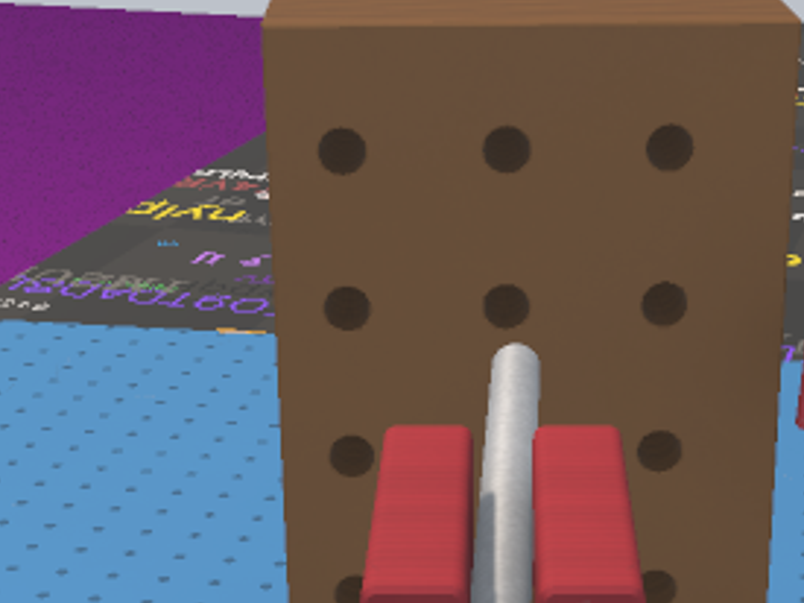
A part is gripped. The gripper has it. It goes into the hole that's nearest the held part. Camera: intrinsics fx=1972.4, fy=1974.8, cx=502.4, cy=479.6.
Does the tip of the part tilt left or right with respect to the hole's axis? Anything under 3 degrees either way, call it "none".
right
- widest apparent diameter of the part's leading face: 48 px
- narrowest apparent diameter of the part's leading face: 44 px
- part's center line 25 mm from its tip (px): (509, 461)
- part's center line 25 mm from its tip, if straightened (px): (528, 452)
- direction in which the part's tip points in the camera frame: [0.03, -0.43, 0.90]
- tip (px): (516, 366)
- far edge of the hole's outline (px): (509, 329)
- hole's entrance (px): (506, 307)
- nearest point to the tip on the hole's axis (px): (514, 366)
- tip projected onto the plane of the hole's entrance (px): (507, 307)
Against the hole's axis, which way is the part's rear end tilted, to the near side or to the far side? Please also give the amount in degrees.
1 degree to the far side
